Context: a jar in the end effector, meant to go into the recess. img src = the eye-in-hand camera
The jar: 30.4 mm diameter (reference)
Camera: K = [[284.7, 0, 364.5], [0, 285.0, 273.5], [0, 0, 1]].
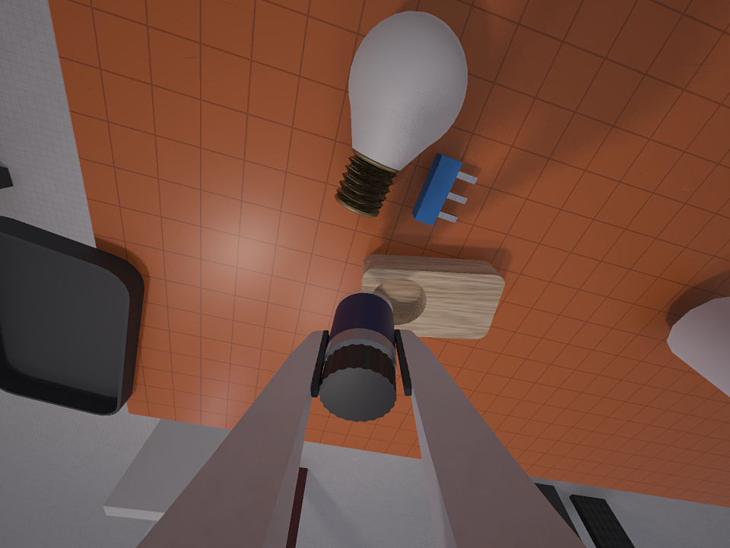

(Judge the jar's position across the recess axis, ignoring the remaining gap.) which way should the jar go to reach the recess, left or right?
right

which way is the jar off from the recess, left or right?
left

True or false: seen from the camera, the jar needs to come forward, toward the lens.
False

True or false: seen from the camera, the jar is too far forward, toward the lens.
True

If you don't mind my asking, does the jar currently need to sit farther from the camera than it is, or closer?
farther

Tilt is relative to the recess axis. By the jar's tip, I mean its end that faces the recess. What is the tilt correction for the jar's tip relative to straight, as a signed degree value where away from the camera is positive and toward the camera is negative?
-2°

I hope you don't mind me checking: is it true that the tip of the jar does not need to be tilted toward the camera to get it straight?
No

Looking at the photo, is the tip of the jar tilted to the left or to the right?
To the right.
